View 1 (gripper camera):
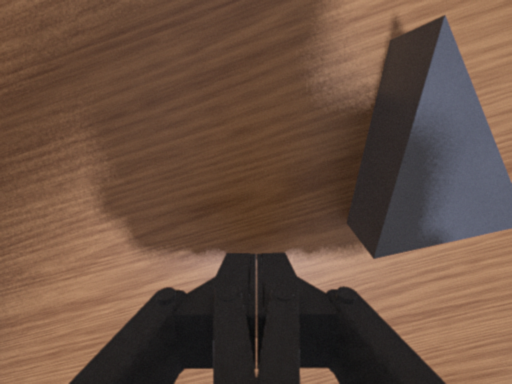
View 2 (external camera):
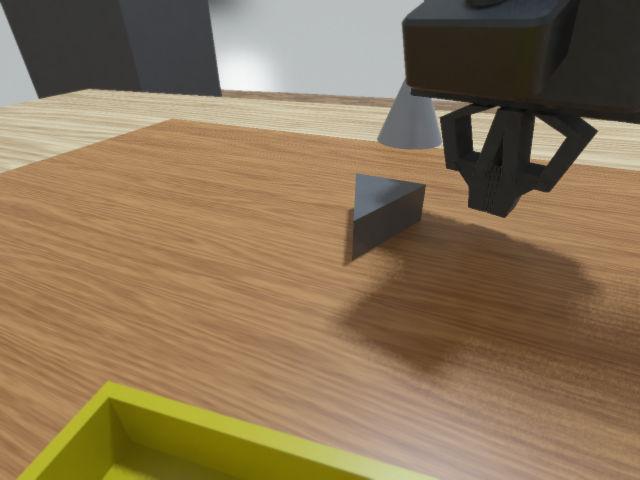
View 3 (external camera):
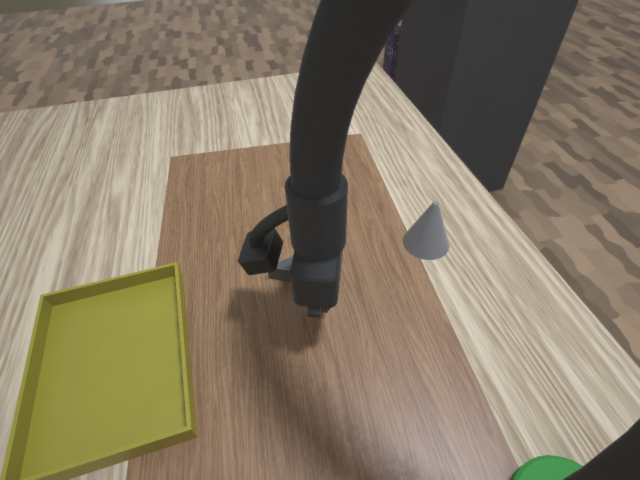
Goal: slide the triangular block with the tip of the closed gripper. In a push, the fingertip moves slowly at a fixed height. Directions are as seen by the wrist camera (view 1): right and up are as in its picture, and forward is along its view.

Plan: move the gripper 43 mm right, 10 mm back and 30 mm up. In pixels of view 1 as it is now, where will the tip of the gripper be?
[399, 188]

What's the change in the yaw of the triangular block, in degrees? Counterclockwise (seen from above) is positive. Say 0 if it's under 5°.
18
